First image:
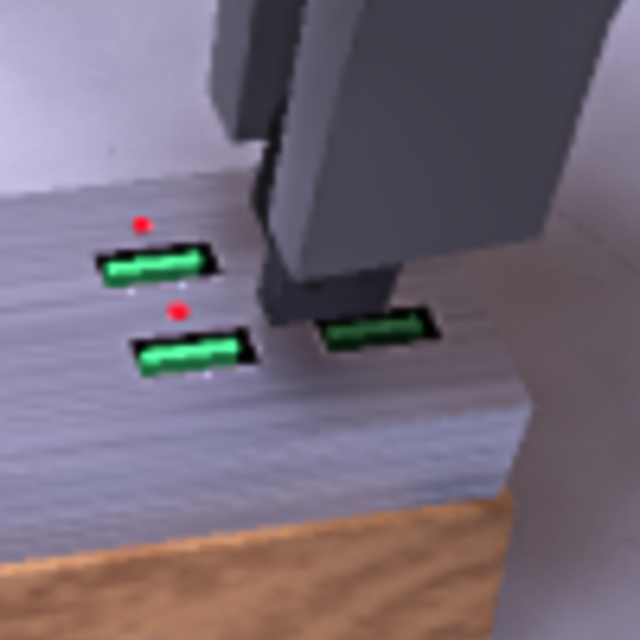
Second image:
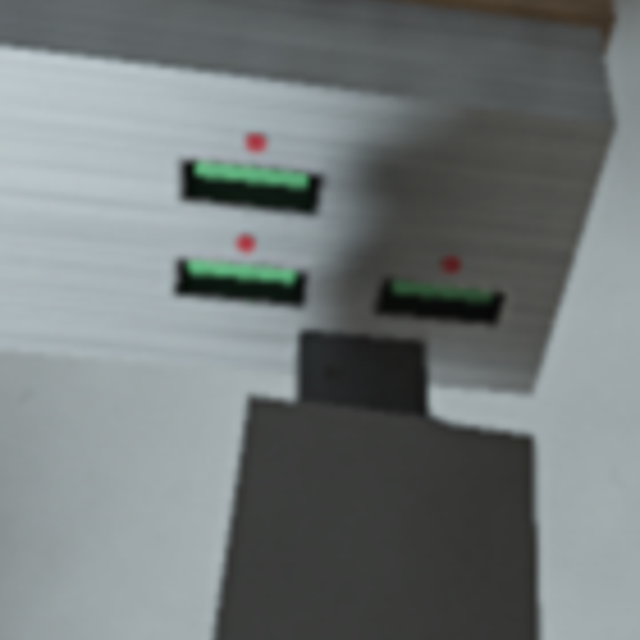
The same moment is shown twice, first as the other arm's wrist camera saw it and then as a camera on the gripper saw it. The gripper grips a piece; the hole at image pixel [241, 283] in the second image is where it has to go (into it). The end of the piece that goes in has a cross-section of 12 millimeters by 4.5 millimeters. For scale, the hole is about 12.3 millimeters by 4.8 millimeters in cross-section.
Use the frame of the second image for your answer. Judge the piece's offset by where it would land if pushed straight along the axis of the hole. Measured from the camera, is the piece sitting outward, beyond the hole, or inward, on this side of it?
Outward
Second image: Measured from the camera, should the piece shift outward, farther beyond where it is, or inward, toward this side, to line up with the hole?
Inward
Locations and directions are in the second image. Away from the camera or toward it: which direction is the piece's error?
Away from the camera.
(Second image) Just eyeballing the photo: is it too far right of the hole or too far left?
It's too far right.
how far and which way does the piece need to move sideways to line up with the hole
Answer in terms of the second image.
11.2 mm left
